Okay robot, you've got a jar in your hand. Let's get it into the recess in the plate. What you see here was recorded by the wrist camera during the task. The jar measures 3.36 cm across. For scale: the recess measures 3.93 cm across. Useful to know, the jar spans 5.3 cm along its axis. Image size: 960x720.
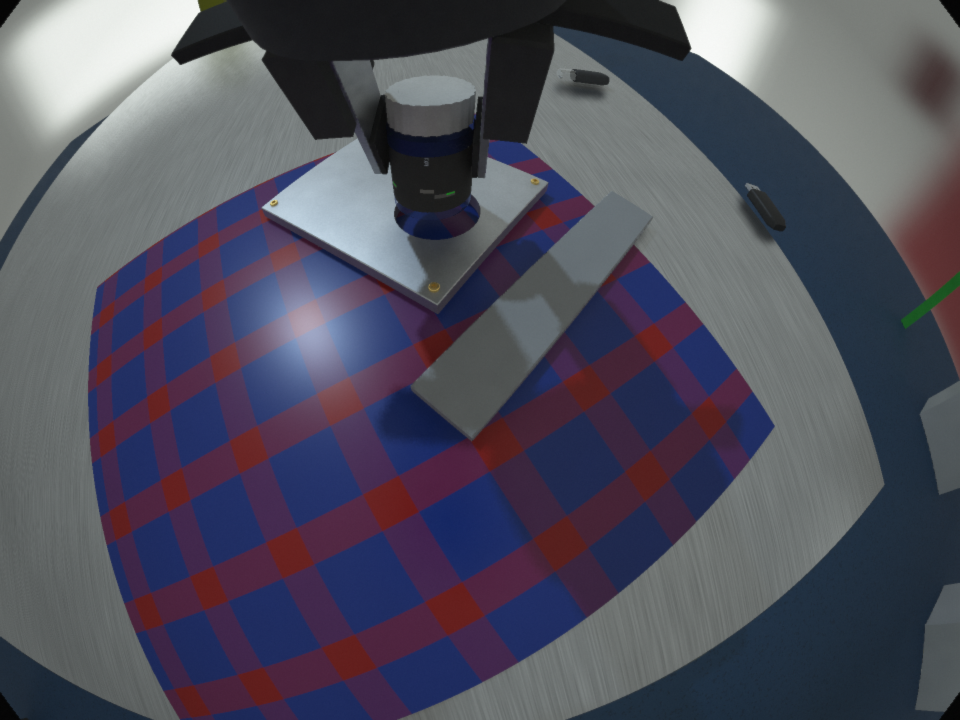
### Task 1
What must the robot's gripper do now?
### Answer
It's lined up and straight, so push it straight in.
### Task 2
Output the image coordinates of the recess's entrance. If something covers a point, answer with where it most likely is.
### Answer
(437, 209)
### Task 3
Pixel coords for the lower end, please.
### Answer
(432, 198)
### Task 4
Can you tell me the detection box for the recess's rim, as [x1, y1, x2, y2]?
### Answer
[394, 184, 480, 239]
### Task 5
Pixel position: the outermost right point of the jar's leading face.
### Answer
(465, 197)
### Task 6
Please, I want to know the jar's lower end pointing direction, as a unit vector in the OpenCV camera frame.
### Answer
[-0.07, 0.44, 0.90]
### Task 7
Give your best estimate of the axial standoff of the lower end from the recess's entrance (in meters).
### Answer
0.005 m
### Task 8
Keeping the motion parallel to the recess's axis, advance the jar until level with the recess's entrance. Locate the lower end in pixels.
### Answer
(433, 207)
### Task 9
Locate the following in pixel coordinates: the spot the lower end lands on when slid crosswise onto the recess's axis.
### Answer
(437, 200)
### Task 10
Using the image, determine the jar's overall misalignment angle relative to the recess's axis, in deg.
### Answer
0°
